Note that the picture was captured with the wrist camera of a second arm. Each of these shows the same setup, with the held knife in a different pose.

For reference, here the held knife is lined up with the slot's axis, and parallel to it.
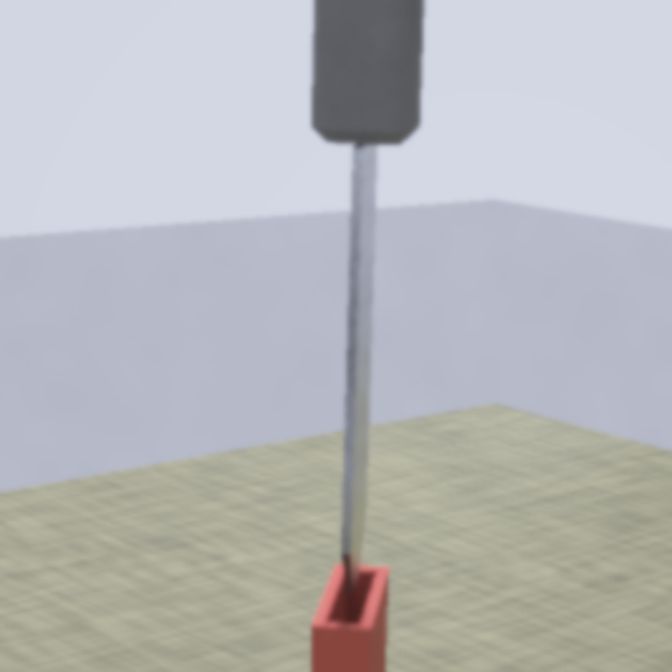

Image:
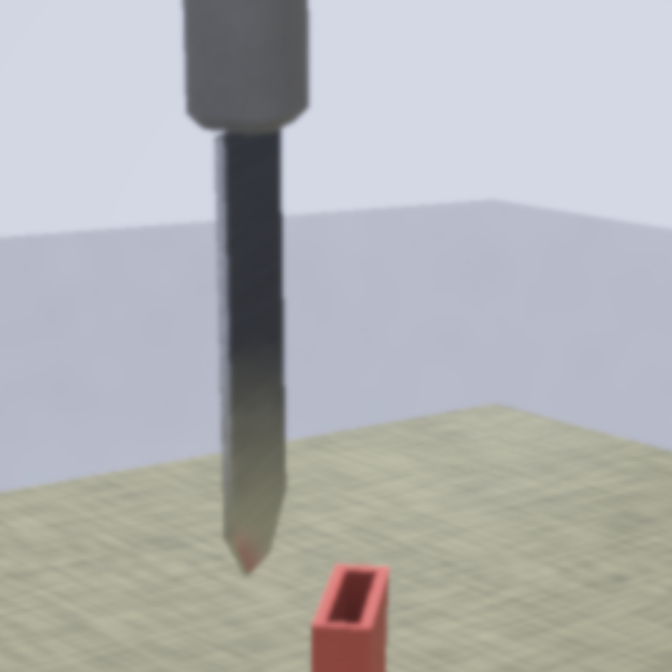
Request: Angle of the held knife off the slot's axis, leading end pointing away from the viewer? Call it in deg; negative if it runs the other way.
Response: 5

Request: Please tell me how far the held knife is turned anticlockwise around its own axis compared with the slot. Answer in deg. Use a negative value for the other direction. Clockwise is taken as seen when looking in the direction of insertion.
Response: -12

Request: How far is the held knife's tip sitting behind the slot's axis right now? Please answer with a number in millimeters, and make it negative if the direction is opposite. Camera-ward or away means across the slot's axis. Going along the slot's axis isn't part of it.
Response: 2.2
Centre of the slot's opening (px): (352, 594)
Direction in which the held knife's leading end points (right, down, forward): [-0.02, 0.96, 0.29]
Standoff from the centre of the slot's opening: 3.7 mm

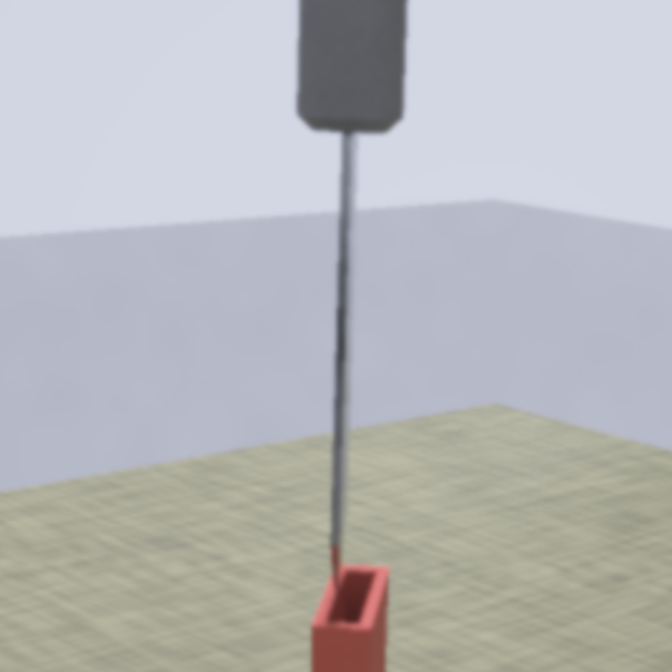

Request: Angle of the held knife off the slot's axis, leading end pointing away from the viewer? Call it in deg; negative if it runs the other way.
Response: 0

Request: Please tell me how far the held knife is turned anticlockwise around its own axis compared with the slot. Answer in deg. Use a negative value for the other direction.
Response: 4

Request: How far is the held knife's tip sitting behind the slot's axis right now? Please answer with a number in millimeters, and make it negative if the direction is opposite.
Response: -1.4
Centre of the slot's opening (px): (352, 594)
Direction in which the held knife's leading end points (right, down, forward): [-0.04, 0.98, 0.19]
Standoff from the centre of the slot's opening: 2.9 mm

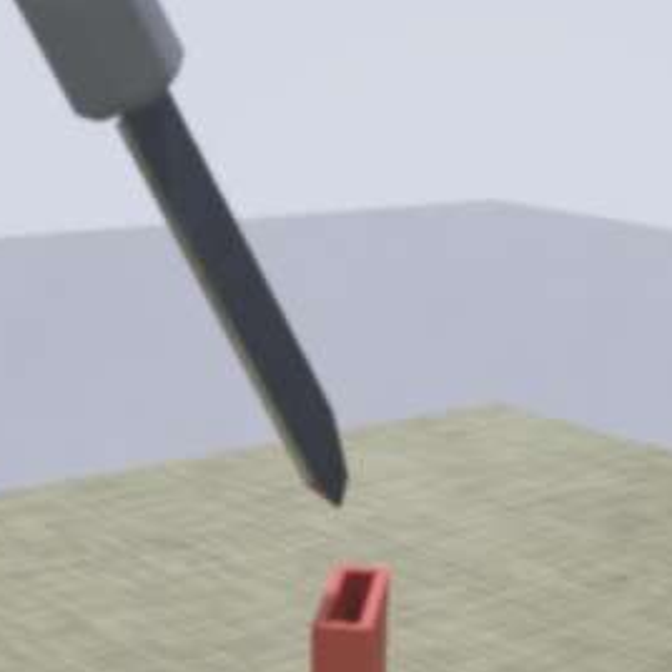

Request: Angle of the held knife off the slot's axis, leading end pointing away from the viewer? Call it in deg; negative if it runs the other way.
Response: 12

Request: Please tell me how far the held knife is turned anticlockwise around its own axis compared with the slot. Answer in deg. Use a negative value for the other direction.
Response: -3

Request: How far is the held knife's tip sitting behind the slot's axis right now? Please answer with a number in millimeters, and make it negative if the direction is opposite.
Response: 1.7
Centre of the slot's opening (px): (352, 594)
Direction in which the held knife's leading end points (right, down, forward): [0.39, 0.83, 0.40]
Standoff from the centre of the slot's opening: 14.9 mm

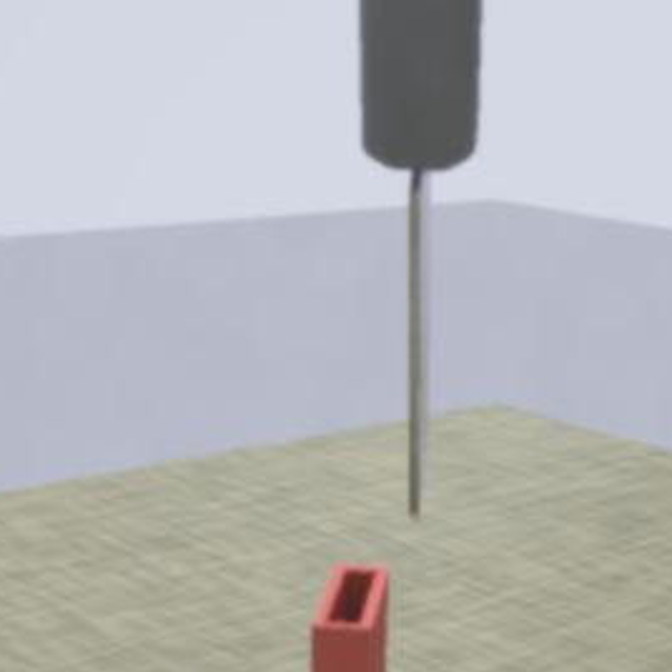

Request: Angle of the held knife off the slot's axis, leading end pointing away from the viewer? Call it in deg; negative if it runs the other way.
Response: 29

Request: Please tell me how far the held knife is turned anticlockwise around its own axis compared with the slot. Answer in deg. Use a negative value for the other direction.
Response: 1

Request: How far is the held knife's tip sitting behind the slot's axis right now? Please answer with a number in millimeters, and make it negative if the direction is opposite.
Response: 9.6
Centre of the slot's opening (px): (352, 594)
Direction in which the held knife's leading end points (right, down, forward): [-0.03, 0.76, 0.65]
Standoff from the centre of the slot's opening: 11.4 mm

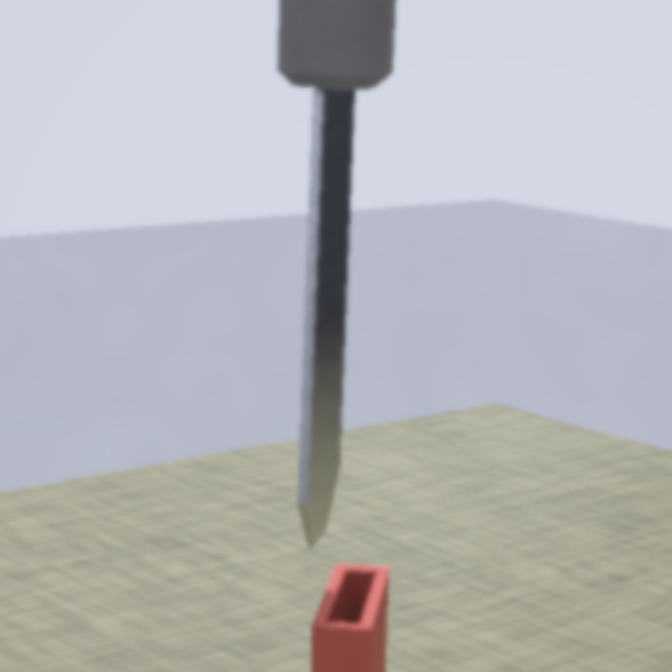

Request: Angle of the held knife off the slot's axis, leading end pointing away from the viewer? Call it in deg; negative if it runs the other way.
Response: 1

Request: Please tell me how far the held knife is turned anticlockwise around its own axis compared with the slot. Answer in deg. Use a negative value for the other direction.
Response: -6

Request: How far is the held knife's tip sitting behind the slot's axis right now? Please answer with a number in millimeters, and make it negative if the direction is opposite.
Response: -1.7
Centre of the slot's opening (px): (352, 594)
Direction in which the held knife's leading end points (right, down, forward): [-0.06, 0.97, 0.22]
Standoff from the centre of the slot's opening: 8.9 mm

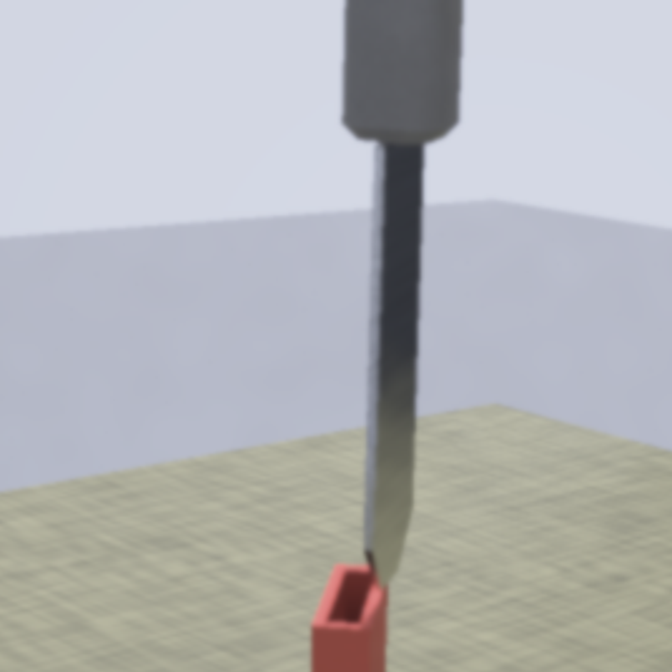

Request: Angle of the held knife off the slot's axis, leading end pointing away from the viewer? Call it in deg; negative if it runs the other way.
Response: 2

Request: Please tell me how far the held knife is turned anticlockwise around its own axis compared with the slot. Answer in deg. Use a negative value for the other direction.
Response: -11

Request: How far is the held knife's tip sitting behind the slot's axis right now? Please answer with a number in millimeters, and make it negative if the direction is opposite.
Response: 0.5
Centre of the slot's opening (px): (352, 594)
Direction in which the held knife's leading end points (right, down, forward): [-0.04, 0.97, 0.23]
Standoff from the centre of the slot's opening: 2.1 mm

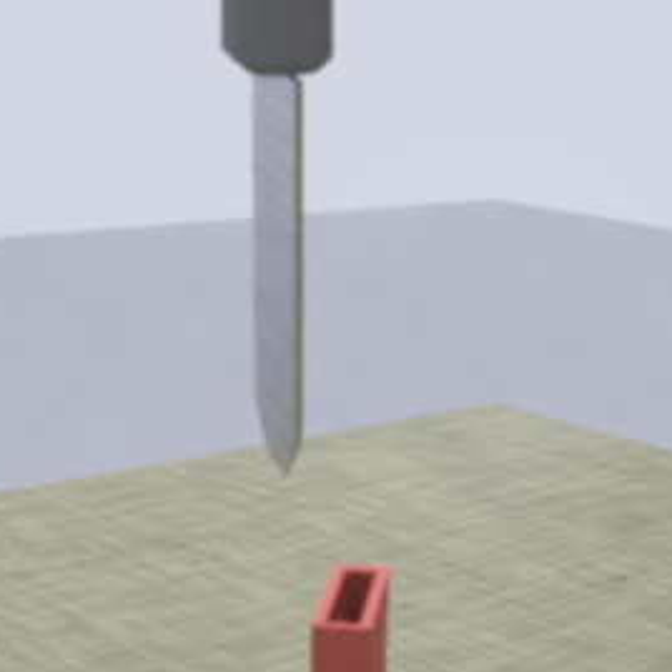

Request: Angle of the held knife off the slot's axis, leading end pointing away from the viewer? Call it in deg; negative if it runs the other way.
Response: 9

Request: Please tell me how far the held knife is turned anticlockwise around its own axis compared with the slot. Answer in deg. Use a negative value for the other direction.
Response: 26

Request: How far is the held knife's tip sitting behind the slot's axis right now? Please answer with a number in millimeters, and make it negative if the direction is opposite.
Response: 31.4
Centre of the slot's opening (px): (352, 594)
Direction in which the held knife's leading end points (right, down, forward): [-0.04, 0.93, 0.36]
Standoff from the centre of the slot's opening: 10.8 mm
